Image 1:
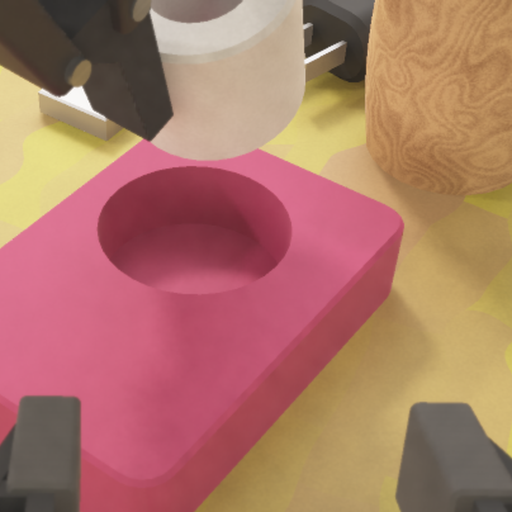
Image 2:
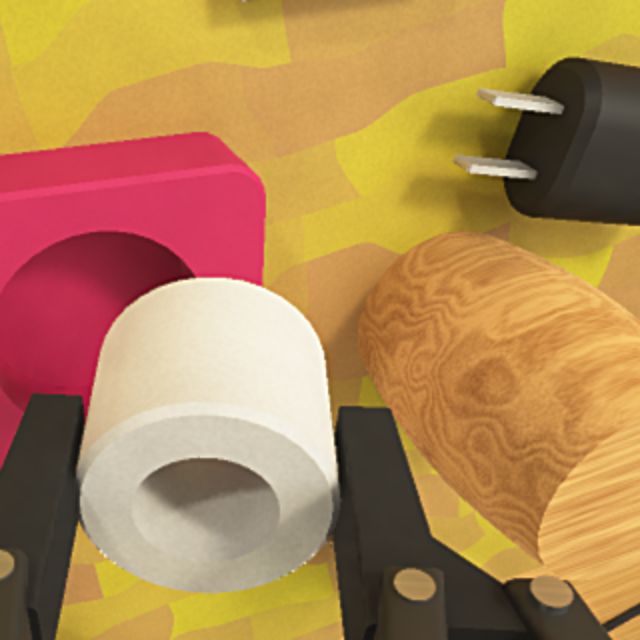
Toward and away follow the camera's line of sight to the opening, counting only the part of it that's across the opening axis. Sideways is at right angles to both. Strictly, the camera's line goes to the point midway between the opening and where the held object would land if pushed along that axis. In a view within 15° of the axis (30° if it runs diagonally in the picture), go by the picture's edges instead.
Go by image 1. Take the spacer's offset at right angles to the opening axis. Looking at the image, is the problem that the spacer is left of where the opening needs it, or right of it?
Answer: It's right of it.

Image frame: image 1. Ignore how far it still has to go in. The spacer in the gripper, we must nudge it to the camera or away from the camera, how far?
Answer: To the camera, 14 mm.

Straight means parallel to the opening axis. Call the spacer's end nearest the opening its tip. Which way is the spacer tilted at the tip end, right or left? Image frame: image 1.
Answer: Right

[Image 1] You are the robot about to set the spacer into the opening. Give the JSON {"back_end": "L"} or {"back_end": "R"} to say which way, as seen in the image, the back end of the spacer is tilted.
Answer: {"back_end": "L"}

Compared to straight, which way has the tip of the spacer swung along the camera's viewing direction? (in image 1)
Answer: Away from the camera

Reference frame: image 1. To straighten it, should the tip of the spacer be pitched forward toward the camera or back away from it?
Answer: The tip should be pitched forward toward the camera.
